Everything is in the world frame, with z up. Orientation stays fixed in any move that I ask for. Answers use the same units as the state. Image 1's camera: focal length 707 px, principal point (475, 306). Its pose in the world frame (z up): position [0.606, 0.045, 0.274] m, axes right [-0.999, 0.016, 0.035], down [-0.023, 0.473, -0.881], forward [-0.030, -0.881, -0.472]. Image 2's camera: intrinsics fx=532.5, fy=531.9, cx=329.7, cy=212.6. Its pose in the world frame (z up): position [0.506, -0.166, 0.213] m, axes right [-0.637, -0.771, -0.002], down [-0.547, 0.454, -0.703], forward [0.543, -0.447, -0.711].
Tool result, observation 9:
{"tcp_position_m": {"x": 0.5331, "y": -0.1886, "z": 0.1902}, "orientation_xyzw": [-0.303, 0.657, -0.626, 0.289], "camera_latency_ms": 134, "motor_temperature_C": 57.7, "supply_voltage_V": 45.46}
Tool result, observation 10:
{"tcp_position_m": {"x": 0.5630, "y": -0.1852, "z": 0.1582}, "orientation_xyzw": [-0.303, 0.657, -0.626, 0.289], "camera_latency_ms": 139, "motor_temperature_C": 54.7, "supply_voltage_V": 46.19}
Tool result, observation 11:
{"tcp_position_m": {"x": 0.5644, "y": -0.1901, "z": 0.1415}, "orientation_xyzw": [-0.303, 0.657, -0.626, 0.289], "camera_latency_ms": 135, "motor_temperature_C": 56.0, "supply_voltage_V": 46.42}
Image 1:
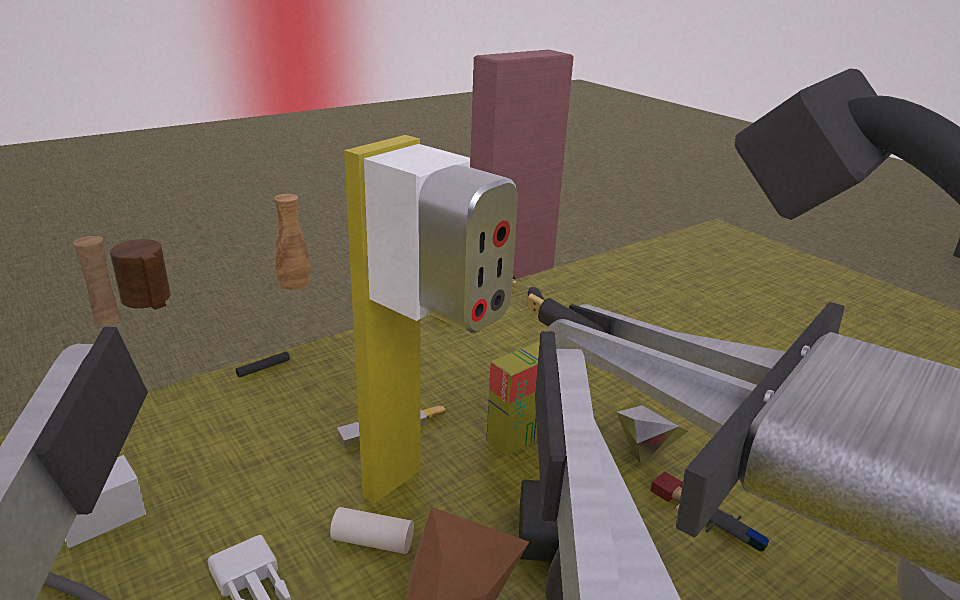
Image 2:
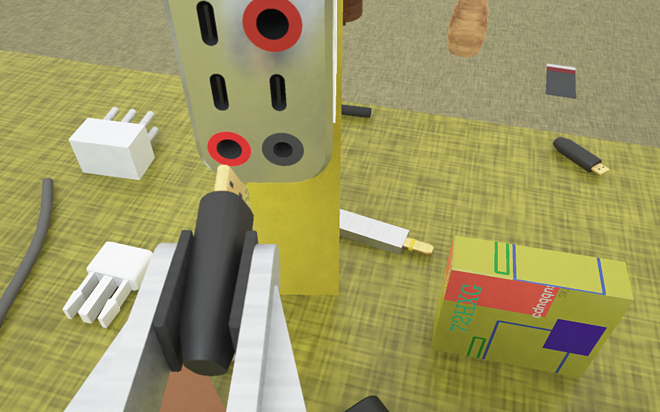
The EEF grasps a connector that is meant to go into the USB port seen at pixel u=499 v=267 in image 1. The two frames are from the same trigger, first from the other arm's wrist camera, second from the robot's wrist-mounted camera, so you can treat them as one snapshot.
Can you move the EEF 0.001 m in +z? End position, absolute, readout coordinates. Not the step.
{"x": 0.5644, "y": -0.1901, "z": 0.1425}
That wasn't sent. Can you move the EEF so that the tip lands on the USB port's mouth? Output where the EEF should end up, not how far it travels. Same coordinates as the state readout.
{"x": 0.5756, "y": -0.2093, "z": 0.1466}
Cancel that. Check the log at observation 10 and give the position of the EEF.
{"x": 0.5630, "y": -0.1852, "z": 0.1582}
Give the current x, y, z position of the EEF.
{"x": 0.5644, "y": -0.1901, "z": 0.1415}
